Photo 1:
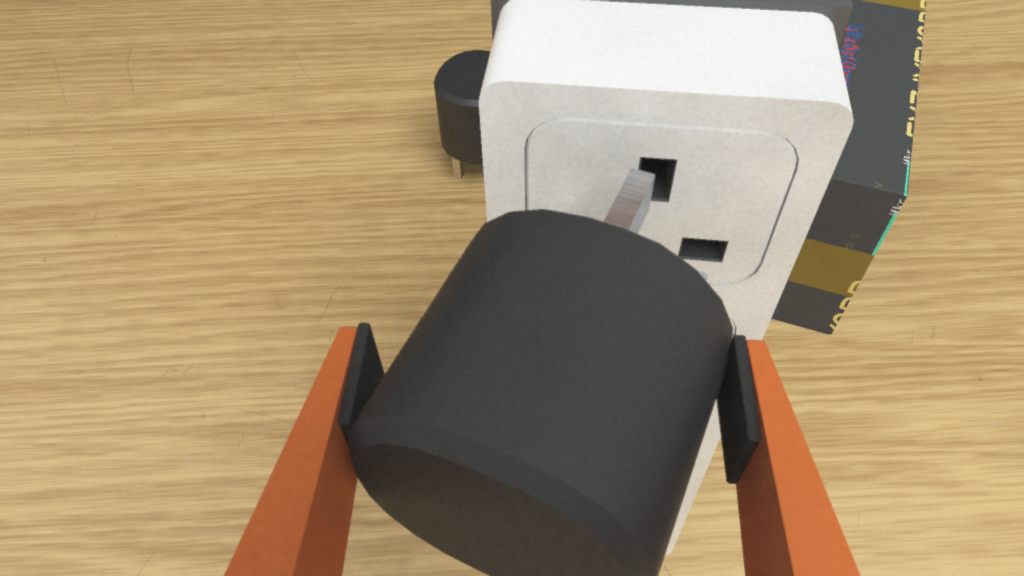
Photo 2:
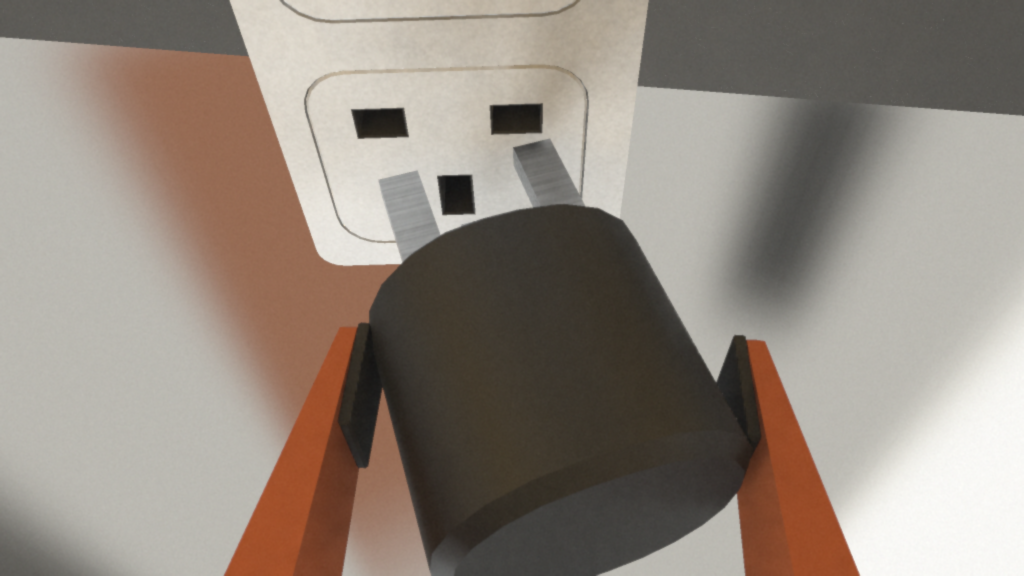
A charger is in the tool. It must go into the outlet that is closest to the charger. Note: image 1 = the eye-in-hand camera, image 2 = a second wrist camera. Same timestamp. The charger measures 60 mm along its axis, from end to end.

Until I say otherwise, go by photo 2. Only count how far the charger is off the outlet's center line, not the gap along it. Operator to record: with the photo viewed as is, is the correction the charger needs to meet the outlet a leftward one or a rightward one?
Leftward

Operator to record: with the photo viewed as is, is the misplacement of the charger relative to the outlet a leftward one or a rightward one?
Rightward

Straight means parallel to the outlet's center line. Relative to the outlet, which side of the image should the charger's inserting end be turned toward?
Right

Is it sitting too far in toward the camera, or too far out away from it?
Too far out away from it

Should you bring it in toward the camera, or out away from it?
In toward the camera

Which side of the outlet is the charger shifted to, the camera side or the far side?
The far side, 3.7 mm.
